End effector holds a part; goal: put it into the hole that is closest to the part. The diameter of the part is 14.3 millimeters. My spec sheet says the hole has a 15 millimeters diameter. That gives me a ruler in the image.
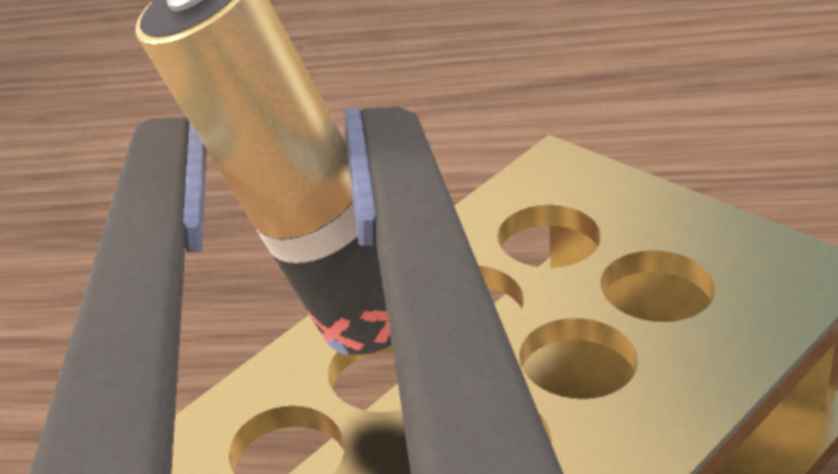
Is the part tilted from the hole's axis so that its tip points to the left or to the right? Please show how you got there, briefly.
Tip at (374, 314)
30 mm back along its center line: (272, 138)
If it were straight, that would be at (347, 118)
The difference has a component of 76.6 px to the left
At about 8.75 px/mm, that's 76.6 / 8.75 = 8.8 mm
Its upper end leans asin(8.8 / 30) = 17° that way, so its tip points to the right
Answer: right
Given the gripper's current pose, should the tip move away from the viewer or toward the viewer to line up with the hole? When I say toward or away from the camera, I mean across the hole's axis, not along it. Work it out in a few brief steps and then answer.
Tip at (374, 314), hole at (382, 370)
Gap along the axis ≈ 13.0 mm
Pushed straight in, it lands at (384, 386)
Its miss has a component of 15.9 px toward the viewer
Scale that way ≈ 5.4 px/mm
Offset = 15.9 / 5.4 = 2.9 mm
Answer: away
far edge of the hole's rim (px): (377, 332)
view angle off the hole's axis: 45°
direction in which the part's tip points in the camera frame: [0.46, 0.74, 0.49]
